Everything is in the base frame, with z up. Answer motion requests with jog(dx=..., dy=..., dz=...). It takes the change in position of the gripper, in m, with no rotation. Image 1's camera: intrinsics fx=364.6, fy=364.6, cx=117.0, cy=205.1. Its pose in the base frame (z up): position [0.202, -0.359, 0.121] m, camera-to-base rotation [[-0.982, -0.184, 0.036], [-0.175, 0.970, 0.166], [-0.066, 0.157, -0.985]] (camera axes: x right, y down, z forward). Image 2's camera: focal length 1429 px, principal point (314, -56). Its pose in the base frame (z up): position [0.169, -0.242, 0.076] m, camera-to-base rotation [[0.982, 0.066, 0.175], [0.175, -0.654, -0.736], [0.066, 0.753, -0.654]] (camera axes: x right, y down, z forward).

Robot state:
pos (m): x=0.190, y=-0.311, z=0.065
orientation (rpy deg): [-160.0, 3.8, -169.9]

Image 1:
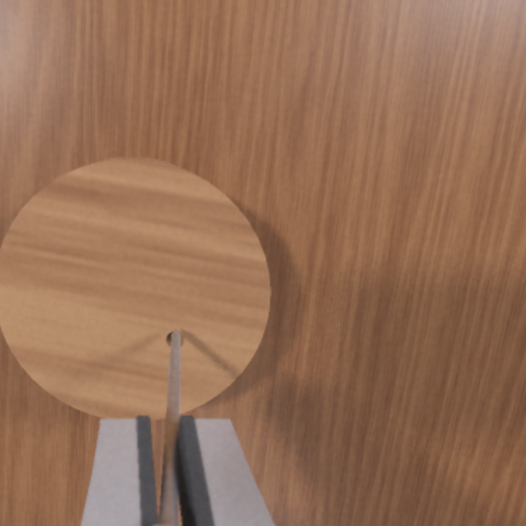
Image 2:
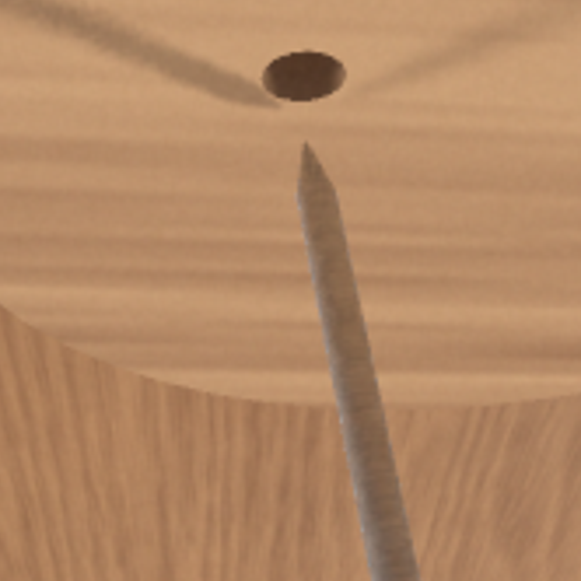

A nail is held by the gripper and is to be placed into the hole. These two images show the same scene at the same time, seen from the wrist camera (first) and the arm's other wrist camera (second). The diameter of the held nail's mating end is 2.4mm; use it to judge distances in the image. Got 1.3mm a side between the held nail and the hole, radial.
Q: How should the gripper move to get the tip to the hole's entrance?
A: jog(dx=-0.001, dy=0.004, dz=-0.002)
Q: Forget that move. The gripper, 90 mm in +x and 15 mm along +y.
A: jog(dx=0.090, dy=0.015, dz=0.000)
